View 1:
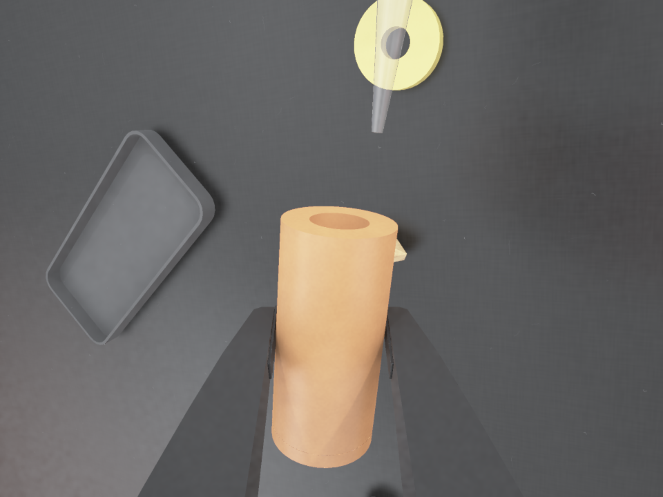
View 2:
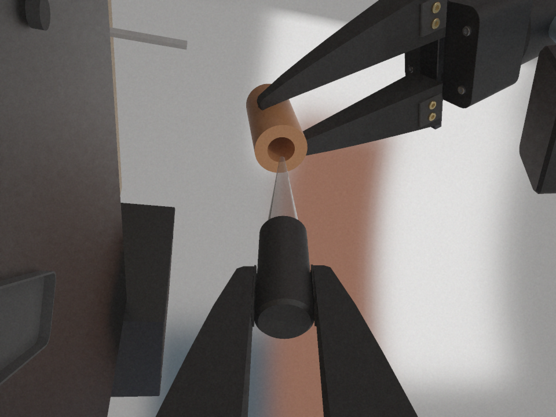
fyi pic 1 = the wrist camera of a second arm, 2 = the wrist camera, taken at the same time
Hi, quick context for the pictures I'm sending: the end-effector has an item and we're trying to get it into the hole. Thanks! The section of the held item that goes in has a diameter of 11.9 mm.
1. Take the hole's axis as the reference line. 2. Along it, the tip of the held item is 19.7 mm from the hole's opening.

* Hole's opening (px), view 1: (339, 220)
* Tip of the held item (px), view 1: (377, 132)
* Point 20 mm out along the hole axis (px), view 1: (347, 129)
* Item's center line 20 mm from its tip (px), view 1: (390, 32)
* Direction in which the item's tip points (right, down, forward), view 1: [-0.12, 0.97, 0.21]
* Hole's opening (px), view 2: (281, 149)
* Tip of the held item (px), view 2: (282, 158)
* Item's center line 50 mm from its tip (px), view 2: (283, 228)
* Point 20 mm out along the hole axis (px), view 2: (287, 170)
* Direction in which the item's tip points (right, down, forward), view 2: [0.00, -0.59, 0.81]
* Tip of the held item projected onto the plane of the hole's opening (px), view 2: (276, 138)
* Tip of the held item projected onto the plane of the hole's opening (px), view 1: (367, 221)

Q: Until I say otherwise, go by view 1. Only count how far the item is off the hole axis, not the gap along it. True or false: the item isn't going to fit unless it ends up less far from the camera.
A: True

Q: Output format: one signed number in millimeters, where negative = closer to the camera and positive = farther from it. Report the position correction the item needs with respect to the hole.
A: -1.4

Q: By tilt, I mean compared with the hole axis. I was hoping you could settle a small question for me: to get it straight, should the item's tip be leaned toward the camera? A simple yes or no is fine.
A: No

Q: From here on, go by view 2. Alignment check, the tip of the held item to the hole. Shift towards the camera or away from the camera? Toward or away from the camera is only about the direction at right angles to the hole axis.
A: Away

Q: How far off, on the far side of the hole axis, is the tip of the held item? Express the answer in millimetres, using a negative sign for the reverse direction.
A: -6.5
